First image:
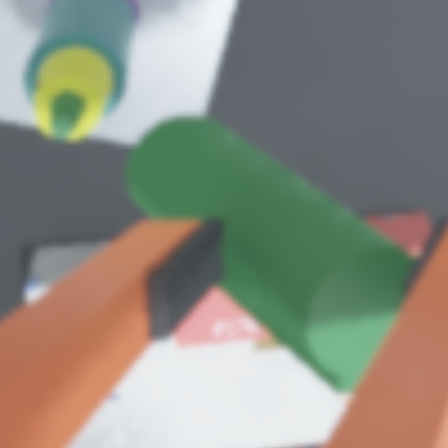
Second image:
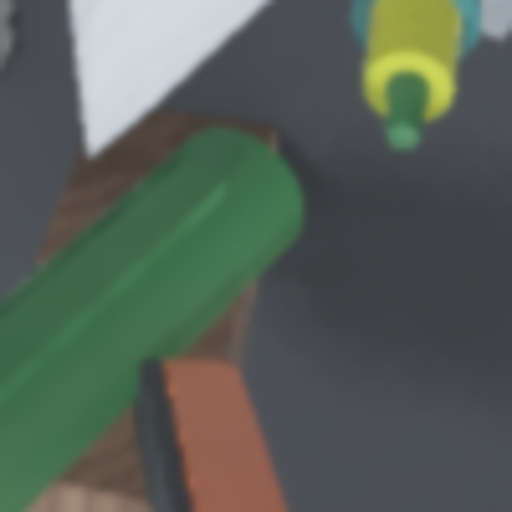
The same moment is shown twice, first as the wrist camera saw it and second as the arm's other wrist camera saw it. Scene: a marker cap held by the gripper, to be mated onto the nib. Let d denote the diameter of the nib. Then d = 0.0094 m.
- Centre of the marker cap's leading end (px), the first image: (180, 165)
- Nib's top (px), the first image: (62, 127)
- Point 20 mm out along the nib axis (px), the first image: (48, 178)
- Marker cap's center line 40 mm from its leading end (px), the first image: (332, 281)
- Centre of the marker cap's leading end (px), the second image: (239, 190)
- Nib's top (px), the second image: (403, 137)
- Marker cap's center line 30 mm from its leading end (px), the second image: (60, 357)
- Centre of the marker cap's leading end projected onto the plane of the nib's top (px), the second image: (261, 98)
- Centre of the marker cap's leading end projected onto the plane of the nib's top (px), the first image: (181, 127)
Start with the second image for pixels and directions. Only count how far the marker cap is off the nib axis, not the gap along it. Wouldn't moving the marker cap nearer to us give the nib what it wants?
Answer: No
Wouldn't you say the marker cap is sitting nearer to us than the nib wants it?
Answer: Yes
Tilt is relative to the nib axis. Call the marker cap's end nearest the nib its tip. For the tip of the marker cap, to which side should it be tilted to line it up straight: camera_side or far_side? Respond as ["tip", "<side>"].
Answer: ["tip", "camera_side"]
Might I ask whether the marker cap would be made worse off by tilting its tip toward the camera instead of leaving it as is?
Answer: No
